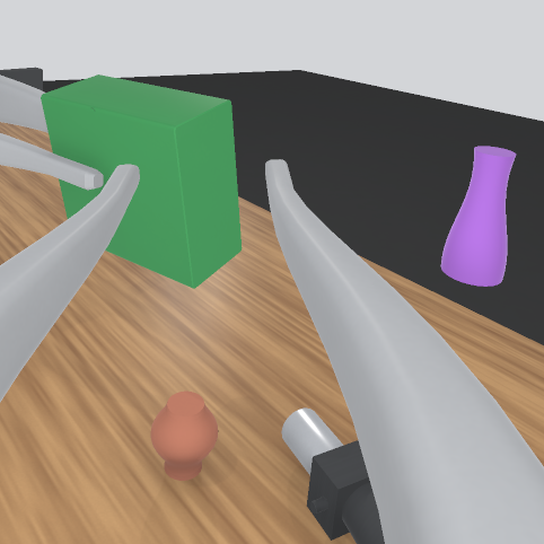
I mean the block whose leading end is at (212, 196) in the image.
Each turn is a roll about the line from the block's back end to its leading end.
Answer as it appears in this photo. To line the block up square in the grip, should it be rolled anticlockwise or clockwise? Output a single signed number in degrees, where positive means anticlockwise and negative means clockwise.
-11.3

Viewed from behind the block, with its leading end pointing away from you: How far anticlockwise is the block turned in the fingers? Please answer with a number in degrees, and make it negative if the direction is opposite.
-11.3

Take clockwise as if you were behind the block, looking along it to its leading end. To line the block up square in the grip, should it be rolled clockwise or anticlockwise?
anticlockwise

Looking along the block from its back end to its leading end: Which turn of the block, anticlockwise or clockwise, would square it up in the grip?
anticlockwise
